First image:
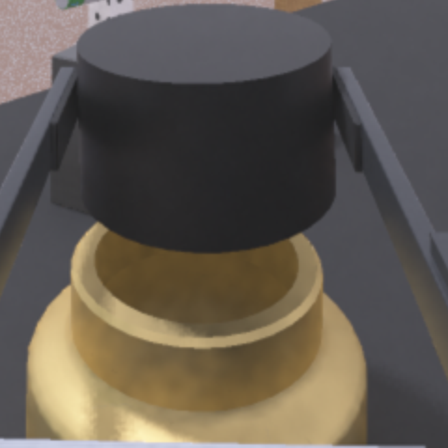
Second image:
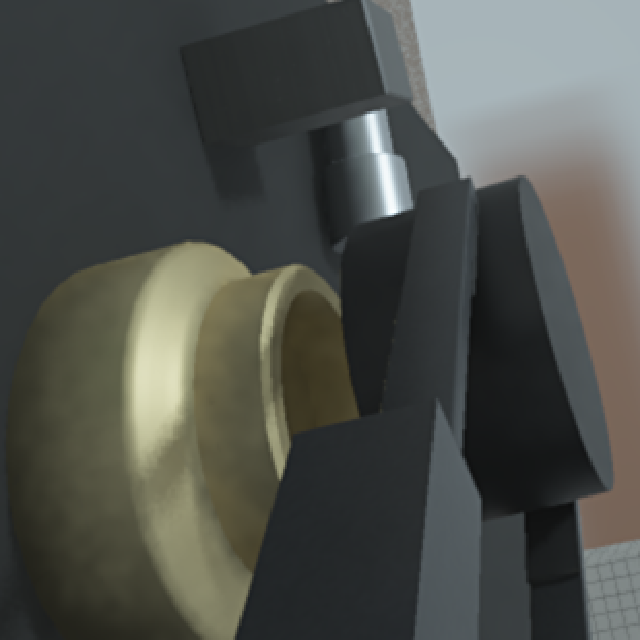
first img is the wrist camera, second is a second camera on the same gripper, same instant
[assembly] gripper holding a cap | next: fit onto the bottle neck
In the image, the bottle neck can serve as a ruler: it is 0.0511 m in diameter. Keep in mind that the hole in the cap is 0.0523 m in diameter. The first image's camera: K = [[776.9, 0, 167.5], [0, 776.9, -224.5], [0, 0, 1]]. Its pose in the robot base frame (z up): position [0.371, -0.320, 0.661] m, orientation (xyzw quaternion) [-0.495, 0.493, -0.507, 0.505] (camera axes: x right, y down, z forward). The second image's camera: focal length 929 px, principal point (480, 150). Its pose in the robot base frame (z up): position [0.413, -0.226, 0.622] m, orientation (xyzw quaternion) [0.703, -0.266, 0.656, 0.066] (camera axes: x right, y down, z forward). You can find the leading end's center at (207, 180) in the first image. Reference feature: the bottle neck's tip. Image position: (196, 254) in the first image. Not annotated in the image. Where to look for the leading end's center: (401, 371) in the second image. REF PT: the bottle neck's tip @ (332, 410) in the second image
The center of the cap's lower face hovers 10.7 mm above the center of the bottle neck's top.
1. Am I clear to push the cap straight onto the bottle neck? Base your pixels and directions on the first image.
No. Tilt the cap's tail end 2 degrees right, pivoting on its leading end. Move the cap 2.3 mm left and 9.2 mm closer to the camera. Then push it straight on.
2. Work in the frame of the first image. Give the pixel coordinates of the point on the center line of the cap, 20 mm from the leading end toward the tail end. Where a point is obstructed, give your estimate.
(204, 87)
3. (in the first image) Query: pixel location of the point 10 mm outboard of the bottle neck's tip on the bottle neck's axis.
(196, 205)
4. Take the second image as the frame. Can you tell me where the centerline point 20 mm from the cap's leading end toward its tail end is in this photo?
(508, 343)
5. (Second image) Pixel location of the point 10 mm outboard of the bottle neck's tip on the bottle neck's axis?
(388, 397)
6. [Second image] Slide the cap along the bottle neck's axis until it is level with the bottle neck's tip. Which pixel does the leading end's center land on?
(345, 385)
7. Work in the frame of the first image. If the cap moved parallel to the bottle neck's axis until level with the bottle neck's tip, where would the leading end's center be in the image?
(207, 230)
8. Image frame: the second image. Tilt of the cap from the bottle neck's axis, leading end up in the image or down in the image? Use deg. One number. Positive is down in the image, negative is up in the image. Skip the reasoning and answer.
2
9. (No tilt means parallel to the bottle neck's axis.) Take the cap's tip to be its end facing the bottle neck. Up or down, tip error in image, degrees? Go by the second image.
Down 2°
